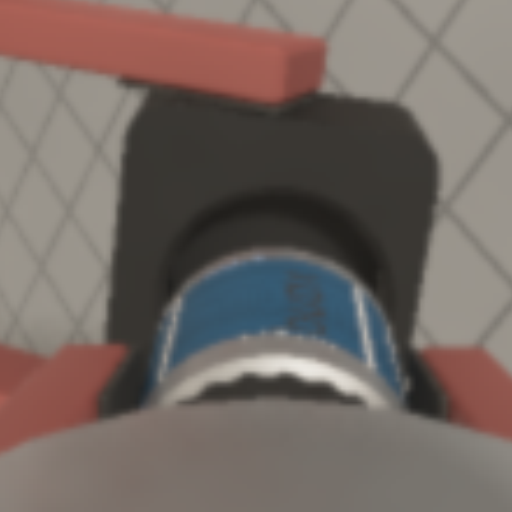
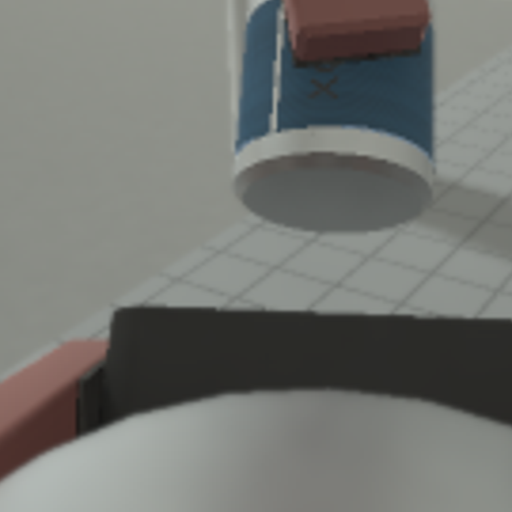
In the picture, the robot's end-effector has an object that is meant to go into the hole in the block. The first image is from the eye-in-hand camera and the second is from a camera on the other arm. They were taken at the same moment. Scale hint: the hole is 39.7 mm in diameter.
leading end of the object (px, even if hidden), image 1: [274, 356]
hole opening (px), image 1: [275, 302]
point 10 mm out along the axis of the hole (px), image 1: [275, 322]
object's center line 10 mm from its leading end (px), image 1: [274, 384]
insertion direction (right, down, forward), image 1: [0.00, -0.26, 0.96]
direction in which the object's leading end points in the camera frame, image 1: [0.00, -0.26, 0.96]
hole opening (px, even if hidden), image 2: [335, 356]
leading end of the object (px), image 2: [332, 203]
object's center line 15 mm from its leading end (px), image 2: [335, 130]
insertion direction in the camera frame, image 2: [-0.04, 0.93, -0.36]
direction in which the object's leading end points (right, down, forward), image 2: [-0.04, 0.93, -0.36]
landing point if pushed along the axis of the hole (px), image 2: [325, 355]
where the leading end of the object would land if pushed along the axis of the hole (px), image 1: [274, 292]
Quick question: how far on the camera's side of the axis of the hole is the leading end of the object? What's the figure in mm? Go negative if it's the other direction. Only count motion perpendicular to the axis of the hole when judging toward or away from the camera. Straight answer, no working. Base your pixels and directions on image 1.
2
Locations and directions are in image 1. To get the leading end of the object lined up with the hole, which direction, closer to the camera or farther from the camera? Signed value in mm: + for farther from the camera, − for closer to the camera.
2
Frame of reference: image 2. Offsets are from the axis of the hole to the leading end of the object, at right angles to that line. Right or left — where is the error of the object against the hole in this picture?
Left
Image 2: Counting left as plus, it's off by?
2 mm
